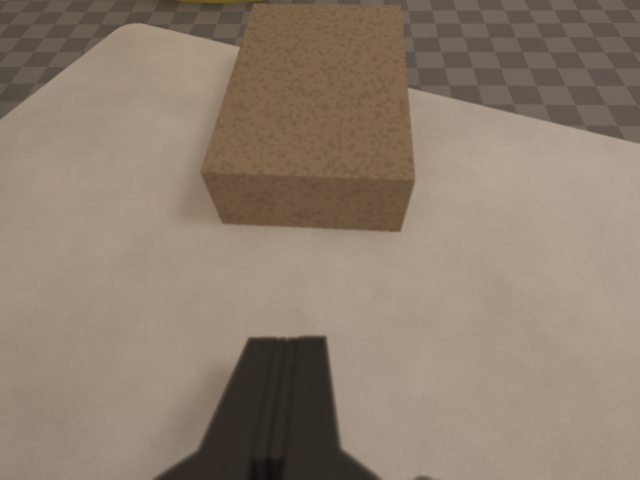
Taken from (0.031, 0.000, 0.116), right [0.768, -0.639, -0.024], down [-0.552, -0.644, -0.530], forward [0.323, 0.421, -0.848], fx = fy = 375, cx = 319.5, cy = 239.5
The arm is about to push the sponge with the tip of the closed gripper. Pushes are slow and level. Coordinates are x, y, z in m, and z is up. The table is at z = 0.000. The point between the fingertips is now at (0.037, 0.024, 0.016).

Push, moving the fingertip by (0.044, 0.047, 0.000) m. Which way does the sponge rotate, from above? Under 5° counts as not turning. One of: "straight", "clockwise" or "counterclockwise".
straight

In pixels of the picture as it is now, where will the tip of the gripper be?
(308, 182)

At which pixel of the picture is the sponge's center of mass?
(319, 105)

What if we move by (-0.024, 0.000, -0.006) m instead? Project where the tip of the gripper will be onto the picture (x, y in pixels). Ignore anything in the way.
(215, 440)
